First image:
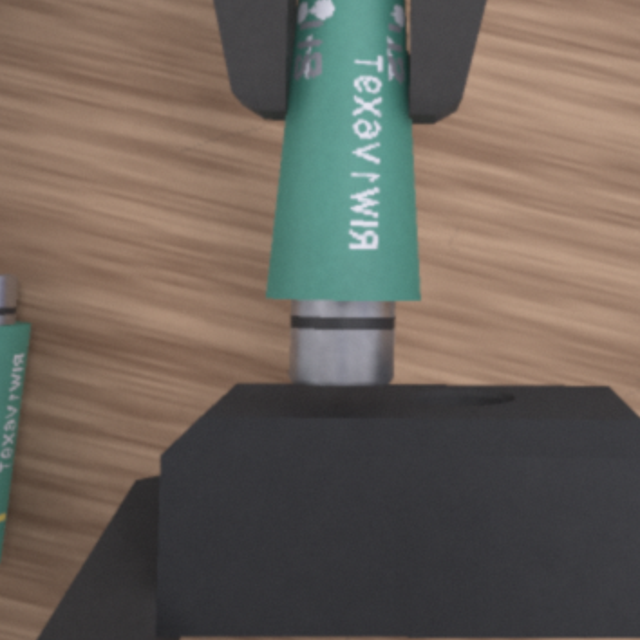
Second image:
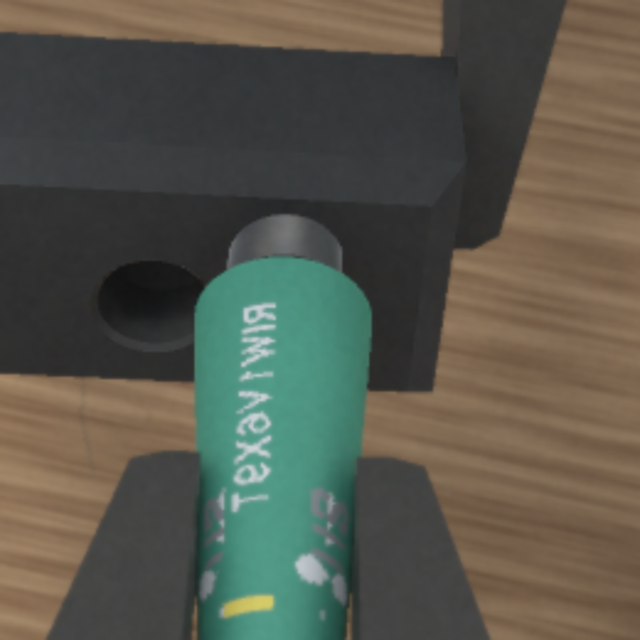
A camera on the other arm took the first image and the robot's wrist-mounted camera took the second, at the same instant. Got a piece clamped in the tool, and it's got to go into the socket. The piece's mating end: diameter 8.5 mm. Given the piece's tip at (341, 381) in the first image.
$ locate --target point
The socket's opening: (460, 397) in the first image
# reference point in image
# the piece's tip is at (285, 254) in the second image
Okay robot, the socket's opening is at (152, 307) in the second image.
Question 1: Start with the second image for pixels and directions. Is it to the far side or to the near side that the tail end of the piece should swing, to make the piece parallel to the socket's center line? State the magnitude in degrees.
3° to the near side

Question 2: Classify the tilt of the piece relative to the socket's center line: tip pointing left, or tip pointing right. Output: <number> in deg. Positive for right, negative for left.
0

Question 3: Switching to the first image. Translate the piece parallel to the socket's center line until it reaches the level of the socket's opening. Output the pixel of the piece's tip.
(340, 411)

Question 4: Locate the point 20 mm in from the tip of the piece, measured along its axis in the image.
(348, 136)

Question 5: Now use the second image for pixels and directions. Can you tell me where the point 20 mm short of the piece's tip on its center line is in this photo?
(277, 475)

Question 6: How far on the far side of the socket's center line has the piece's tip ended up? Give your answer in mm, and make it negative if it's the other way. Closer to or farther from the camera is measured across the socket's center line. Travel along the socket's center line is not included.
-8

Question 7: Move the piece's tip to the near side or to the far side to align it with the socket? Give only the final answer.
Far side

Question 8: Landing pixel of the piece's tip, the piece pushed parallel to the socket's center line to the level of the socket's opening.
(286, 232)

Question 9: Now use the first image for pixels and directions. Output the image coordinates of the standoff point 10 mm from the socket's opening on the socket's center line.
(461, 282)

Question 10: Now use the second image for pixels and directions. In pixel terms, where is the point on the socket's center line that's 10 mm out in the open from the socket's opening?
(141, 403)

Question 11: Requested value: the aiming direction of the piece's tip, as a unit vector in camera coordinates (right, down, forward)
[0.00, -0.58, 0.82]

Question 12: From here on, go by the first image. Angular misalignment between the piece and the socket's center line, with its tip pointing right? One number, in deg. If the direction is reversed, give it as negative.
-1

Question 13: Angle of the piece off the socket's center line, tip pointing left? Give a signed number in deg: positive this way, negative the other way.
1
